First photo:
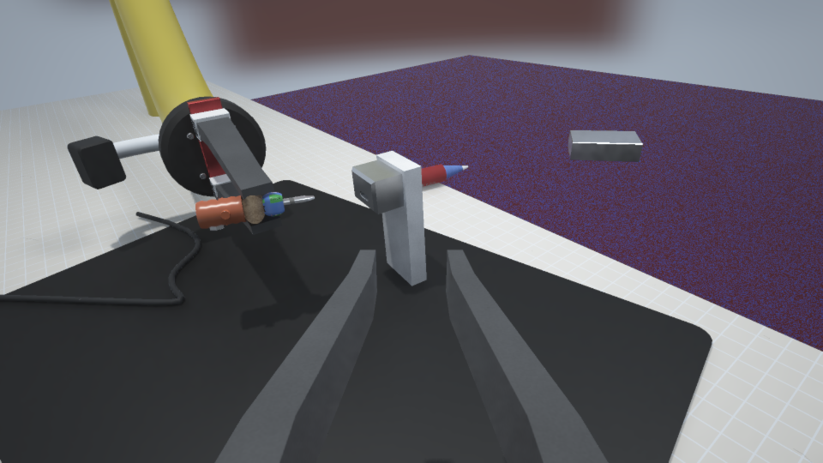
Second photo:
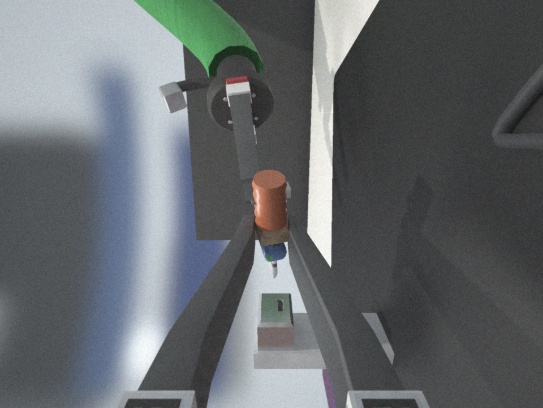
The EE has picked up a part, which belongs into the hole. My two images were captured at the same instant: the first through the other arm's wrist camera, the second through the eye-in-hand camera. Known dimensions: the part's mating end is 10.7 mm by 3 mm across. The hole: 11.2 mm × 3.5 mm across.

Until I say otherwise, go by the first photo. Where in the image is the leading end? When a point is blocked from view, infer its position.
[314, 197]

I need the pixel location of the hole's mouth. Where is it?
[364, 196]

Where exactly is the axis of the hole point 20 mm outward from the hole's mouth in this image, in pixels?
[336, 204]

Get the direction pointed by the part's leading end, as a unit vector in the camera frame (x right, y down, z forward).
[0.95, -0.18, 0.27]

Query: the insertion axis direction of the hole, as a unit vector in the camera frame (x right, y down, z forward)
[0.85, -0.31, 0.43]

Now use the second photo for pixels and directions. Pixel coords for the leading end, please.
[273, 275]

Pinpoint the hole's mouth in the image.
[280, 305]

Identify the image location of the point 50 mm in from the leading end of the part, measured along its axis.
[270, 209]

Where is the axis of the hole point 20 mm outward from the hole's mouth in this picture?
[280, 280]

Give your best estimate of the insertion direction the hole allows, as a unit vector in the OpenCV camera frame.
[0.00, 0.93, 0.38]

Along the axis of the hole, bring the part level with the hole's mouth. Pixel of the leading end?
[273, 315]

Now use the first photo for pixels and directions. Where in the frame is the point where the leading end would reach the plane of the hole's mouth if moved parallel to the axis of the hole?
[357, 185]

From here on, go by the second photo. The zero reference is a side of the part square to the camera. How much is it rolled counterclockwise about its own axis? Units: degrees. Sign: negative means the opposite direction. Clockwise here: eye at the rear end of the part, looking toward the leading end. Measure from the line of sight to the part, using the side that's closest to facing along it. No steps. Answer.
12

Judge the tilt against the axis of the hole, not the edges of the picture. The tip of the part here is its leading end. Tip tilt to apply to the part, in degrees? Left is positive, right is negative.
+2°

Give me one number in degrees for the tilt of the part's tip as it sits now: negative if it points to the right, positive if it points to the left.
-2°

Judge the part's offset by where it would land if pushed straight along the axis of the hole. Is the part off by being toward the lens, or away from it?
Toward the lens, 9.2 mm.

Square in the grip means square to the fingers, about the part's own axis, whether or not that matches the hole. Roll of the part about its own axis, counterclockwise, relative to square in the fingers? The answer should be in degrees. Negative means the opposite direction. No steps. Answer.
14

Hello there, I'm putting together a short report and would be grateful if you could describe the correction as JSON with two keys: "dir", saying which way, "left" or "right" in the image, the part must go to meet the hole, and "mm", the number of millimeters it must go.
{"dir": "right", "mm": 4.4}

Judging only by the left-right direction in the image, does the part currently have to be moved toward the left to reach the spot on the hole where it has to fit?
No

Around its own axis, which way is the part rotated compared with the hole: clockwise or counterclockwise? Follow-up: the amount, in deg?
counterclockwise, 14°

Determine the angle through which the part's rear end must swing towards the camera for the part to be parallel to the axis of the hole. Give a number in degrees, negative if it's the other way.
-13

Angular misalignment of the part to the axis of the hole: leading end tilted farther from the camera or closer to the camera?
farther

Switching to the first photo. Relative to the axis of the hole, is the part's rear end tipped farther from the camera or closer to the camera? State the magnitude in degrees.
farther, 11°

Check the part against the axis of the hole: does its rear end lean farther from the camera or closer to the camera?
farther
